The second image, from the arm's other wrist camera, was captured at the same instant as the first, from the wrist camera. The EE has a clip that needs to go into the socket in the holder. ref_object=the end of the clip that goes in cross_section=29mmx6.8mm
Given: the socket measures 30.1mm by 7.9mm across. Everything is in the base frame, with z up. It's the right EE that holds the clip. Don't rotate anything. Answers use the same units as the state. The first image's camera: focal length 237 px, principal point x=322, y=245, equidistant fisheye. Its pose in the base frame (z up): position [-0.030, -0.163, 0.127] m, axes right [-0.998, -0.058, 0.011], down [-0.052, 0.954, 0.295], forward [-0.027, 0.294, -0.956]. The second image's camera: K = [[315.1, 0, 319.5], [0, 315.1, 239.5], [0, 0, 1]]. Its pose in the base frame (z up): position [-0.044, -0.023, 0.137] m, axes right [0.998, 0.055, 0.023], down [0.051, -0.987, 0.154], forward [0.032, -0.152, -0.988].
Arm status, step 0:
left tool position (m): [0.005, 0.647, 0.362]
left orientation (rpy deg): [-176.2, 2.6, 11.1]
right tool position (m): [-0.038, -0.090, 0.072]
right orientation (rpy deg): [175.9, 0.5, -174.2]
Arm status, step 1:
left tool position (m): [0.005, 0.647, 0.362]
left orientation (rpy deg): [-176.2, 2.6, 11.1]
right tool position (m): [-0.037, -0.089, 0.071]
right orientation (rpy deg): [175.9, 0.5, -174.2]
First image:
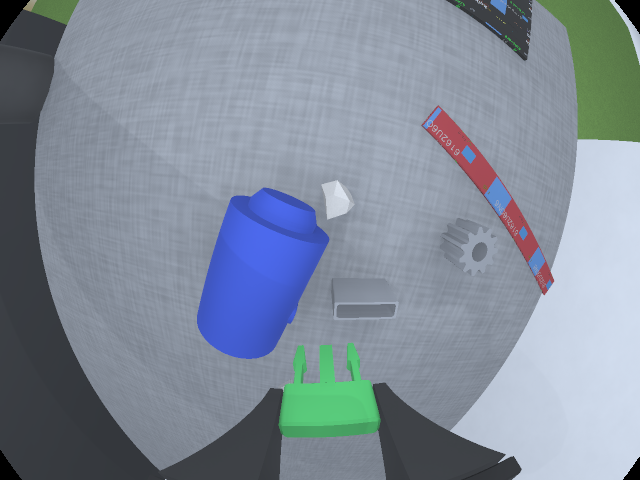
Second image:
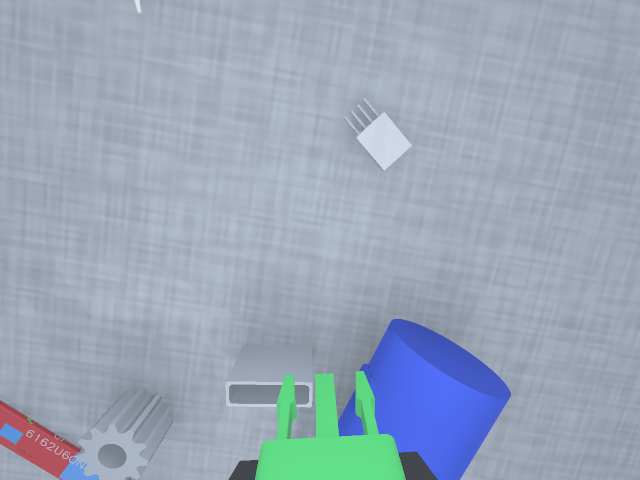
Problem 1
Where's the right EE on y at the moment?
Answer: -0.089 m
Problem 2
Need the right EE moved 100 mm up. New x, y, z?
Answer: [-0.037, -0.089, 0.171]
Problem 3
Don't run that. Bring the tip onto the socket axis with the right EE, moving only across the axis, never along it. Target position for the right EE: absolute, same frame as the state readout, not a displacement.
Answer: [-0.057, -0.104, 0.071]
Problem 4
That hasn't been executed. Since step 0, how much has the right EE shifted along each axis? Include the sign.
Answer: [0.001, 0.001, -0.001]
